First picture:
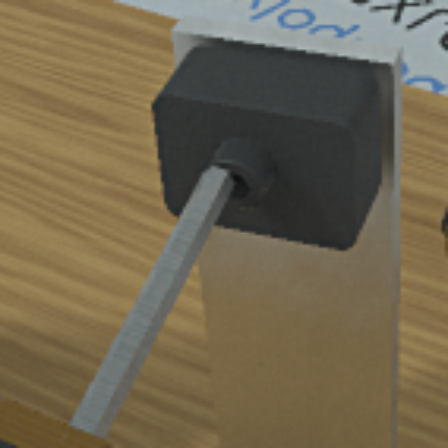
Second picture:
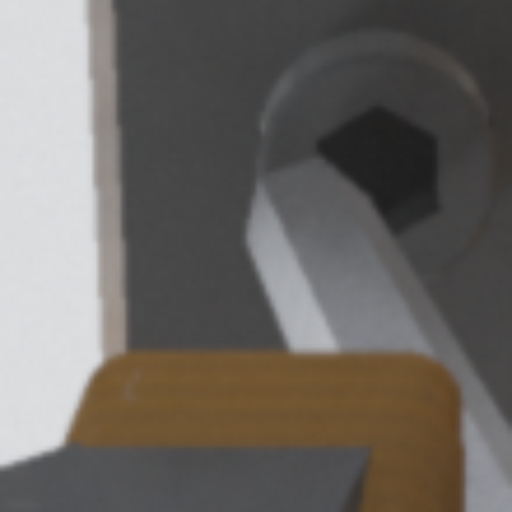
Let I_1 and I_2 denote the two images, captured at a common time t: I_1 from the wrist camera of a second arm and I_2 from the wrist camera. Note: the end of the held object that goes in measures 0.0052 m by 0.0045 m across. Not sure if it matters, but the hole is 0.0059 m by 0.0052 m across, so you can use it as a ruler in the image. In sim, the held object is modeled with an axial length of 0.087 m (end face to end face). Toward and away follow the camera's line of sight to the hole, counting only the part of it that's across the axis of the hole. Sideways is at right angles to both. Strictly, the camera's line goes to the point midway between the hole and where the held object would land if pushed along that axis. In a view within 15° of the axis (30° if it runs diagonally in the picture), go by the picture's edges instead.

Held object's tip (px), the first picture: [220, 176]
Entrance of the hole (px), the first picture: [233, 186]
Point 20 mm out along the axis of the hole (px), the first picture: [185, 268]
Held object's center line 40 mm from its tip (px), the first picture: [117, 372]
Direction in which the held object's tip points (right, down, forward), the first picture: [0.36, -0.62, 0.70]
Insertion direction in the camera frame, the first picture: [0.37, -0.54, 0.76]
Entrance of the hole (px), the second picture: [379, 175]
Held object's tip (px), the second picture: [306, 217]
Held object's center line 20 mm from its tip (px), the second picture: [363, 330]
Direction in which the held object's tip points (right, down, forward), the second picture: [-0.20, -0.27, 0.94]
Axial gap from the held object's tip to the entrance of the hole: 1.7 mm
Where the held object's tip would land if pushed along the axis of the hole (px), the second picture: [306, 208]
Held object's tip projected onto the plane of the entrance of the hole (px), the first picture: [224, 170]
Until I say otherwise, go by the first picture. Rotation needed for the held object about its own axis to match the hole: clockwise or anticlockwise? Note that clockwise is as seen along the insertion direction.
Anticlockwise
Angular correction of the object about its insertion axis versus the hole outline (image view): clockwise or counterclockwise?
counterclockwise
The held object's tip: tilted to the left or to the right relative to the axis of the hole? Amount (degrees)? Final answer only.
Left, 3°
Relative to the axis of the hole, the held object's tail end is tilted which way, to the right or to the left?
Right
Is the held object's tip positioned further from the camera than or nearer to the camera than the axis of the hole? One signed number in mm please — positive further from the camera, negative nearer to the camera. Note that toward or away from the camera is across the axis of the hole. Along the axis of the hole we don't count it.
-2.1
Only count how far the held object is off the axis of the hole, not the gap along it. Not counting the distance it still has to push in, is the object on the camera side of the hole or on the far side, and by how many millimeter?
On the camera side, 2.1 mm.
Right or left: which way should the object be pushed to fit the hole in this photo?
It should be pushed to the right.
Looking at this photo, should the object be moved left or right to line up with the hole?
It should be moved right.
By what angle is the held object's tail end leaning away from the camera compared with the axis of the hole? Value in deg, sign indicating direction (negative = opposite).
5
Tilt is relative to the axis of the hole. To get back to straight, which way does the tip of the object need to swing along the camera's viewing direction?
Away from the camera
